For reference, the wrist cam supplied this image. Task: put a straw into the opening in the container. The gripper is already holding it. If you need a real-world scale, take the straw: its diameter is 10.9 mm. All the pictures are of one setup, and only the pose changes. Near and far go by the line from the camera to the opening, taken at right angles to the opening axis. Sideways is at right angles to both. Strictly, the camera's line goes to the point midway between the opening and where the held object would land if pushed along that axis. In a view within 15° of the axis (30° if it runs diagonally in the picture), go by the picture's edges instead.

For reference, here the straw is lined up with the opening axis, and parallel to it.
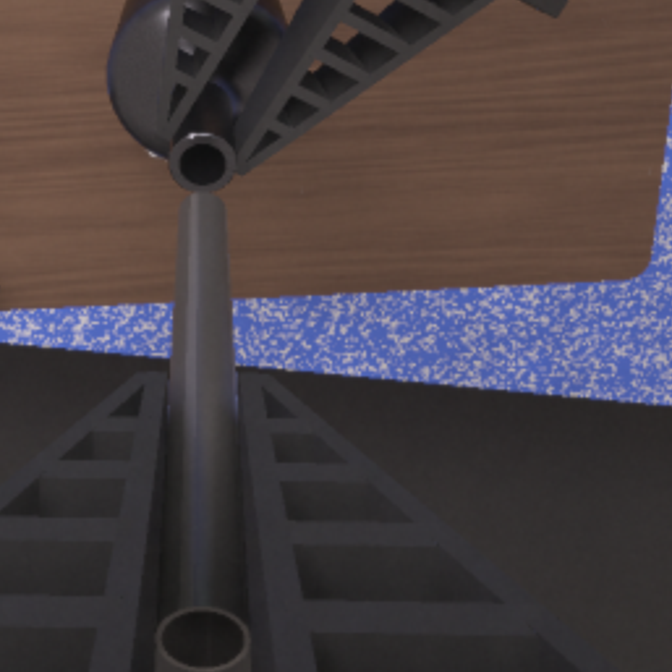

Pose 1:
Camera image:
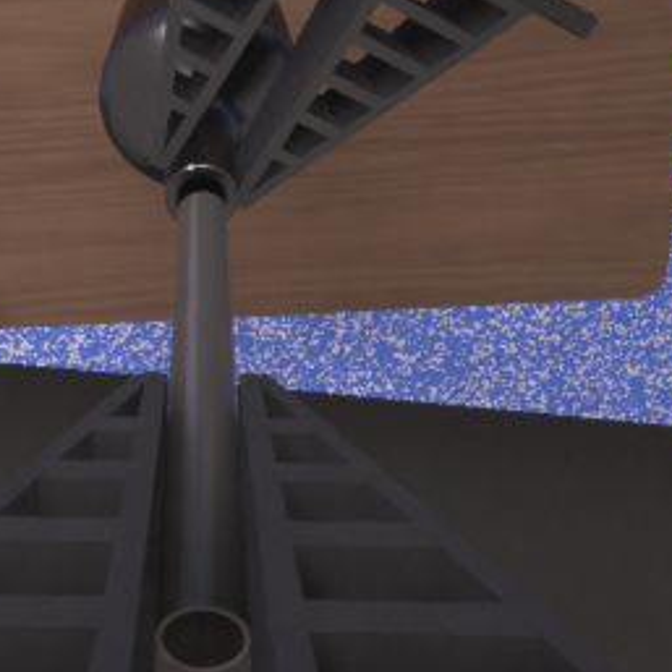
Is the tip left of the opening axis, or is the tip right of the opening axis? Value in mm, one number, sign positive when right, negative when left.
+0.2
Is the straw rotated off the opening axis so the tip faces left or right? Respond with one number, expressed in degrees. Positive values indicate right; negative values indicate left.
0
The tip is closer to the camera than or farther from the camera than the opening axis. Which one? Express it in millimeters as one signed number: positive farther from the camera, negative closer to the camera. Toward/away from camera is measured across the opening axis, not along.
+0.4
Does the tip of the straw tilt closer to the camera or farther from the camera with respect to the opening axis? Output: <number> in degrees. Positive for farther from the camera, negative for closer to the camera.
0
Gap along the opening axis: 5.2 mm

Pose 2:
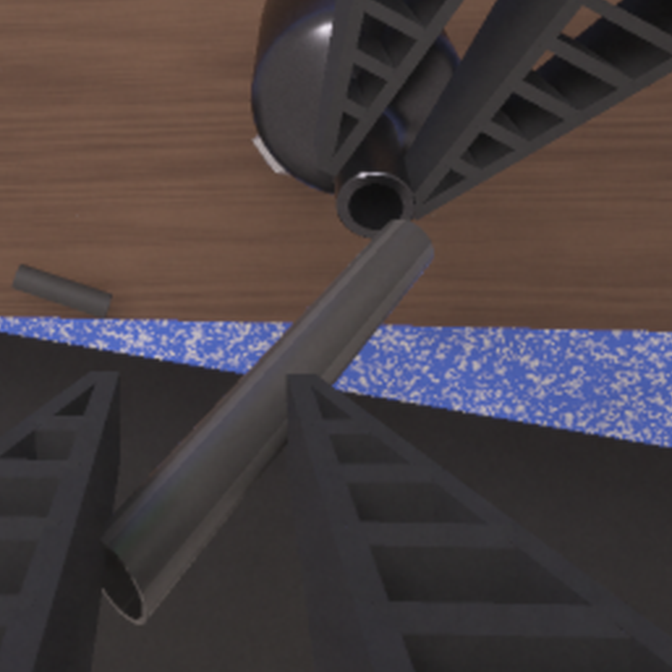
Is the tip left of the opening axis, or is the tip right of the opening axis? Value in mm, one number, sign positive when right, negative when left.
+5.1
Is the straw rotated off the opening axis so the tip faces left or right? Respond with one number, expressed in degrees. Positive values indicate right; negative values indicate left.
+32
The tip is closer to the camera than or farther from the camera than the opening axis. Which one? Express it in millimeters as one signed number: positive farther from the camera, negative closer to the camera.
+1.6
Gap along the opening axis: 11.6 mm

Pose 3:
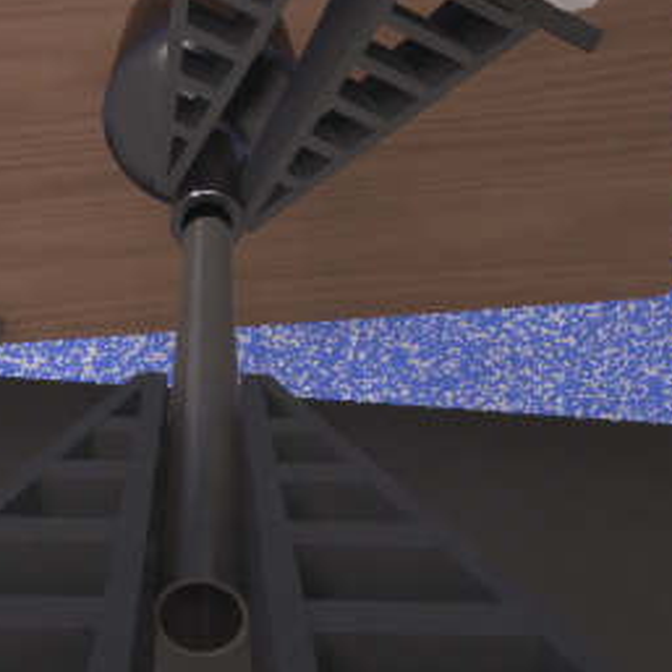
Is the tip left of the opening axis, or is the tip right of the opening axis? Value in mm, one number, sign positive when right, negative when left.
+0.2
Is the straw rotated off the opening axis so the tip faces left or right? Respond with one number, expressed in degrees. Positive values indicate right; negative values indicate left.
+1
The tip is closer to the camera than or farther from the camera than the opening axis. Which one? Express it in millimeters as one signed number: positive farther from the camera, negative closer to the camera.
+1.8
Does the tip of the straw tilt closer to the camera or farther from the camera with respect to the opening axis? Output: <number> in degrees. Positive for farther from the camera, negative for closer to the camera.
+7
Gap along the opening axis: 2.9 mm

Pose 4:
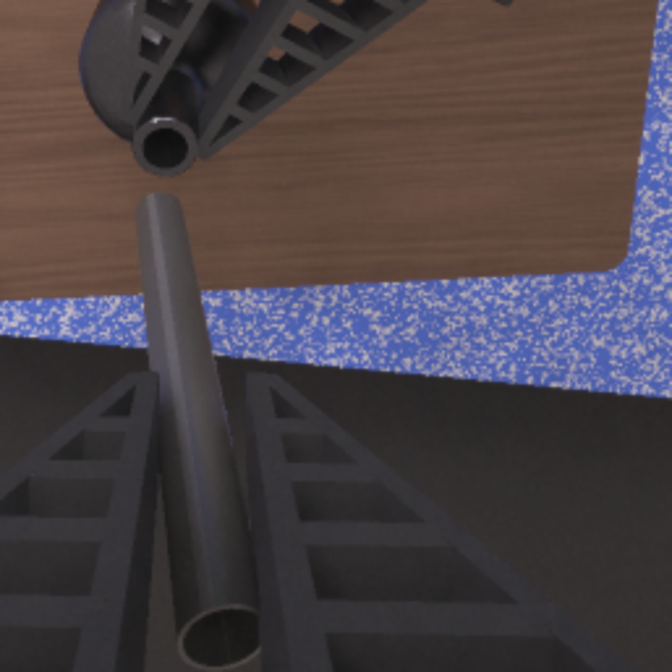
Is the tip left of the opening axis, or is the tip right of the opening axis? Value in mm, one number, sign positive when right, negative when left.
+0.1
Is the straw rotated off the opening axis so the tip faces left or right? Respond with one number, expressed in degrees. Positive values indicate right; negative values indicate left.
-8
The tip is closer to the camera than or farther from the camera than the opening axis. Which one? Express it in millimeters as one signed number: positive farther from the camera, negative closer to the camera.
+0.5
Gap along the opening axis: 27.6 mm

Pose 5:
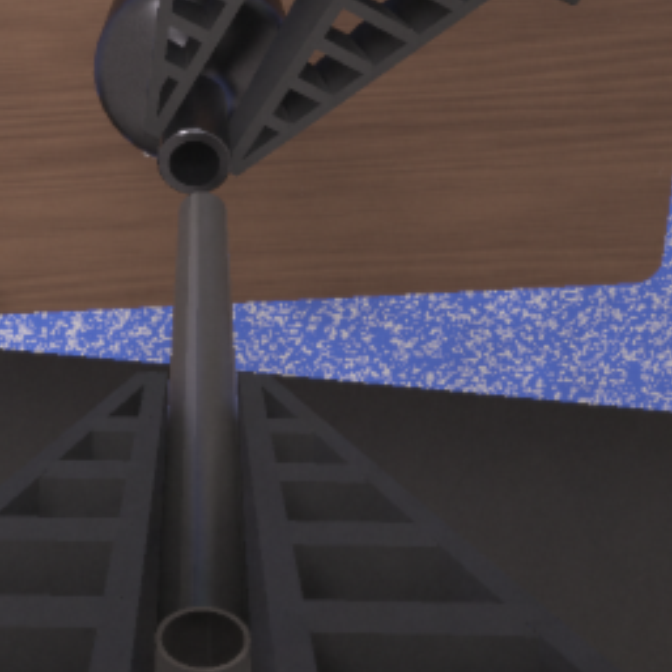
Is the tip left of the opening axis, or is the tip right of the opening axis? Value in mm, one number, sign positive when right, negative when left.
+2.0
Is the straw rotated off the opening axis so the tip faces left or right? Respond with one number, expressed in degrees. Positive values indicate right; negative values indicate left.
0
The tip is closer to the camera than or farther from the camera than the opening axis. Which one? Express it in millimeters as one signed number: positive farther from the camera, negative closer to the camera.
+7.3
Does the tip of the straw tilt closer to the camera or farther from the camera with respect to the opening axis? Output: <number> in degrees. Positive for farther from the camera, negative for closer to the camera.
0
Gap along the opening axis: 8.7 mm

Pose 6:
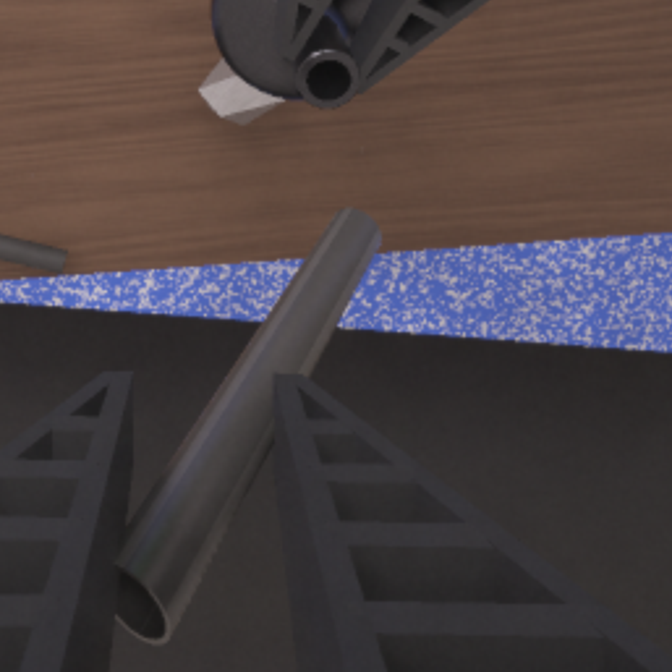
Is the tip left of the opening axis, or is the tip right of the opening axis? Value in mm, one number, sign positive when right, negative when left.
-5.9
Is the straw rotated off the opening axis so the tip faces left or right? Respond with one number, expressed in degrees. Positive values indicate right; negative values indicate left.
+28
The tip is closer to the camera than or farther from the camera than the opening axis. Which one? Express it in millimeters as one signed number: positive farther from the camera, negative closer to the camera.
+13.1
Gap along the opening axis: 45.2 mm

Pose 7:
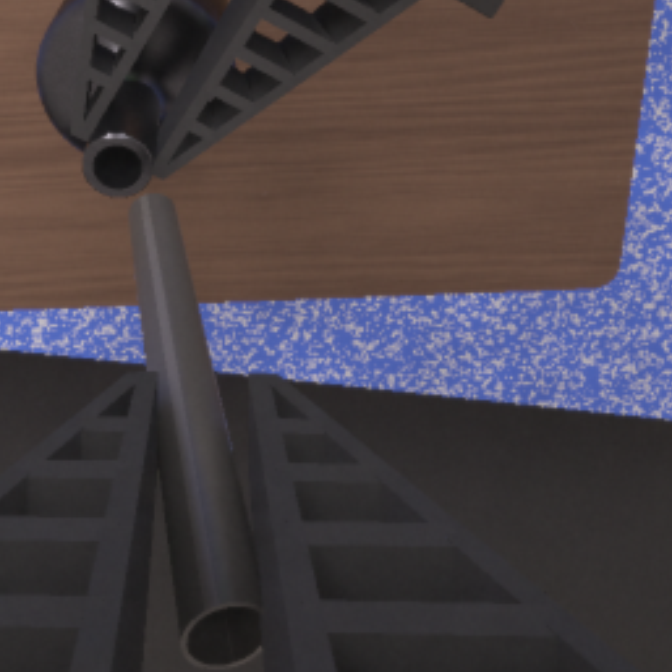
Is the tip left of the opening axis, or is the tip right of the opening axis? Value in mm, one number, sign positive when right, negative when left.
+9.6
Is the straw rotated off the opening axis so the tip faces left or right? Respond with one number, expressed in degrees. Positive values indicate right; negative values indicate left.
-10
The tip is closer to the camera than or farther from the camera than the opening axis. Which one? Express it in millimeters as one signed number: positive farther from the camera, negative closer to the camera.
+2.6
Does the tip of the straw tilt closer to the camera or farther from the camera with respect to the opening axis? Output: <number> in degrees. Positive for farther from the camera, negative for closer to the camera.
+2
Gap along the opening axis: 12.8 mm
